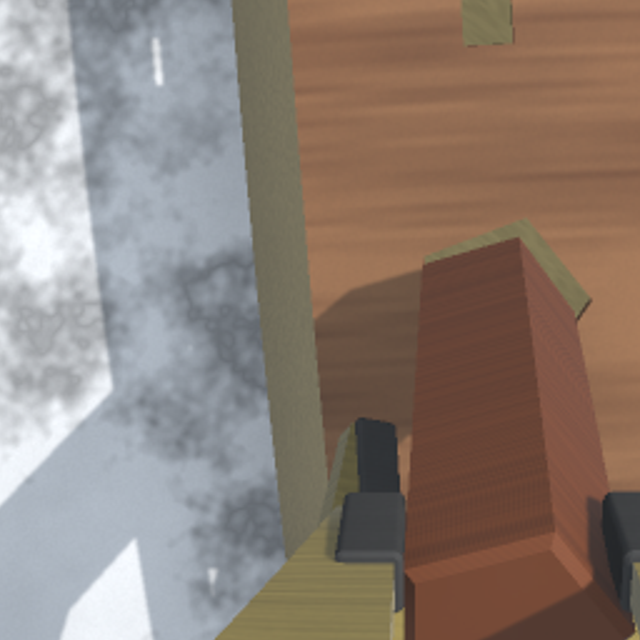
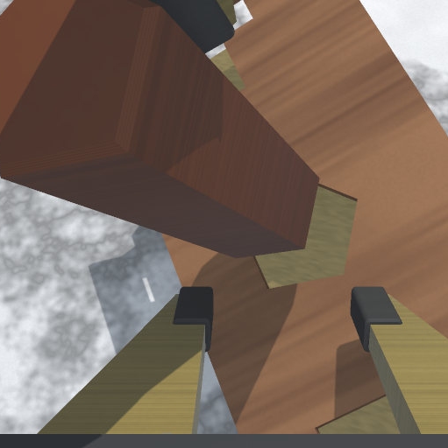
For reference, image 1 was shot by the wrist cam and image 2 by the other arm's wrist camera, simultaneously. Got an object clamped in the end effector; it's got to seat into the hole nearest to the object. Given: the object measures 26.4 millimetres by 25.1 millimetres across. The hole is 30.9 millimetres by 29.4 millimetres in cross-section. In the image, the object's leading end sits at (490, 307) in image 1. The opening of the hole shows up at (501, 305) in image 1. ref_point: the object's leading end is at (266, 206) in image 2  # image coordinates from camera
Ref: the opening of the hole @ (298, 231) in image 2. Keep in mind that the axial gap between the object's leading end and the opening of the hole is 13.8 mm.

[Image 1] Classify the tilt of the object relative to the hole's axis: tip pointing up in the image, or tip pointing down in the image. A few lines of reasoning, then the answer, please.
Tip at (490, 307)
50 mm back along its center line: (499, 467)
If it were straight, that would be at (510, 402)
The difference has a component of 67.3 px down in the image
At about 7.33 px/mm, that's 67.3 / 7.33 = 9.2 mm
Its back end leans asin(9.2 / 50) = 11° that way, so its tip points up in the image
Final answer: up
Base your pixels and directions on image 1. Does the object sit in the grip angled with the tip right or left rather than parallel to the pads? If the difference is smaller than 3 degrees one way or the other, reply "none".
none
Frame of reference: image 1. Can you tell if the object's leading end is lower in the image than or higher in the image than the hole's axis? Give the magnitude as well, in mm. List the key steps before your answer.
Tip at (490, 307), hole at (501, 305)
Gap along the axis ≈ 13.8 mm
Pushed straight in, it lands at (486, 289)
Its miss has a component of 16.0 px up in the image
Scale that way ≈ 5.5 px/mm
Offset = 16.0 / 5.5 = 2.9 mm
Final answer: 2.9 mm higher
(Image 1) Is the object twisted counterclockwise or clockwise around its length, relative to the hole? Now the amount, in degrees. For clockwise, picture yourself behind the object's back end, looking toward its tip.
3 degrees clockwise
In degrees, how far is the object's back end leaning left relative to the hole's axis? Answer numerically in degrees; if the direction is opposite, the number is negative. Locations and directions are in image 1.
1
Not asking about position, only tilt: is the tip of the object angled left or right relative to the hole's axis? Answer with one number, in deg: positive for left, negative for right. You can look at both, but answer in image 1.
-1
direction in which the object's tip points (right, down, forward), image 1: [0.02, -0.51, 0.86]
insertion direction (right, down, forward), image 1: [0.00, -0.35, 0.94]
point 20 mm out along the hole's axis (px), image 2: (272, 202)
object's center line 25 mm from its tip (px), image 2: (230, 183)
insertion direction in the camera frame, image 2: [0.37, 0.28, 0.89]
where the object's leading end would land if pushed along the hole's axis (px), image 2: (284, 226)
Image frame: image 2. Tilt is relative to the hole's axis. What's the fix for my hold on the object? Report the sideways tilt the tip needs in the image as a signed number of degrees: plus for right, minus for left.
2°
